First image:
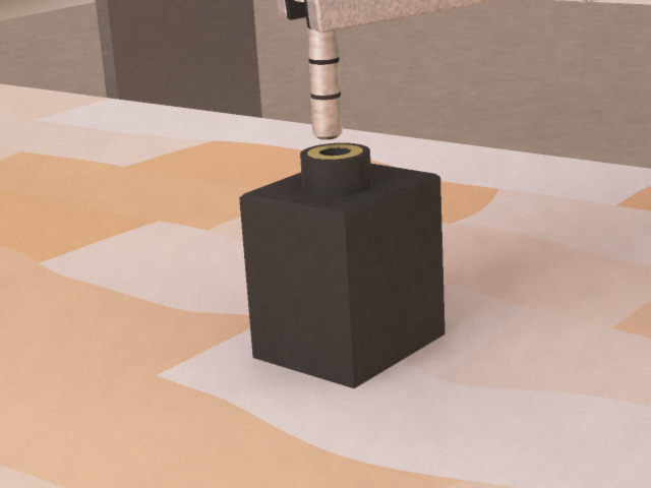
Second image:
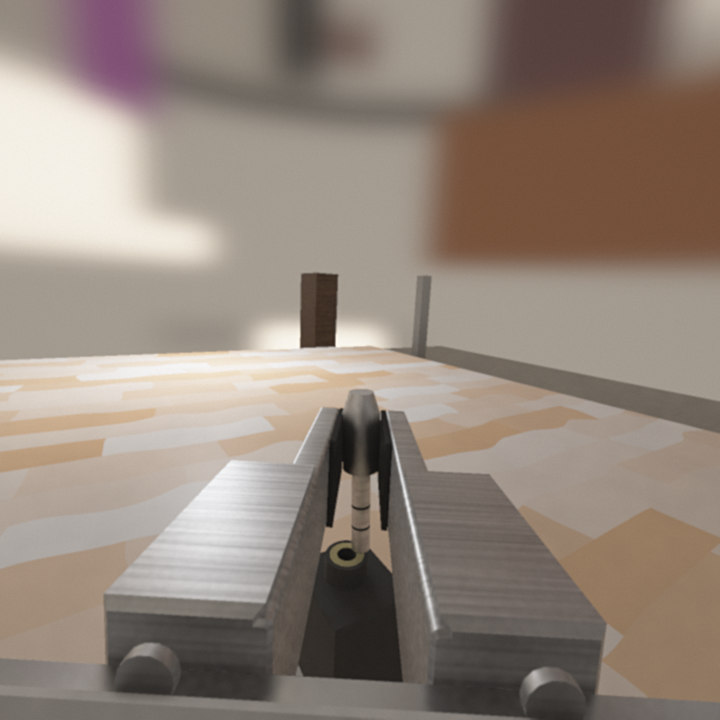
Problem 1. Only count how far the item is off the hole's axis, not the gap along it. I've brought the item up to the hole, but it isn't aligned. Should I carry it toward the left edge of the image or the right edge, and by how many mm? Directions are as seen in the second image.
The left edge, 4.7 mm
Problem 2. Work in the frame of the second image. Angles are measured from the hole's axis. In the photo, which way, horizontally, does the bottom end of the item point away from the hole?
Right
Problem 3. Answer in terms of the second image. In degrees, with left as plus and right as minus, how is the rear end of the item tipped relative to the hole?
+2°
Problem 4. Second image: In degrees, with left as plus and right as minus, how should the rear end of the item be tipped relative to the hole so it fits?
-2°
